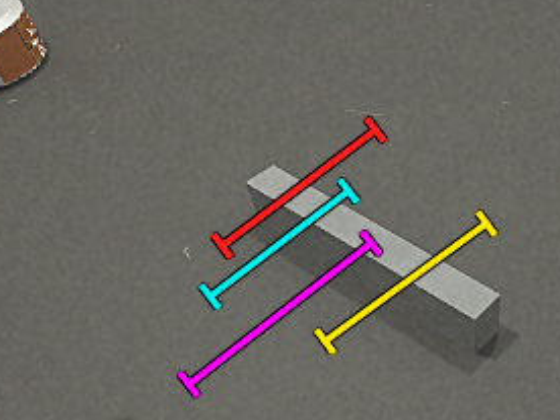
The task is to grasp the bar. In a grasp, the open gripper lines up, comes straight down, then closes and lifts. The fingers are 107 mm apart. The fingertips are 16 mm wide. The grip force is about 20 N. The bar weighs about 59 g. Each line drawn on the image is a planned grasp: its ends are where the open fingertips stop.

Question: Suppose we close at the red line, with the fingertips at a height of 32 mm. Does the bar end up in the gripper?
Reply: No
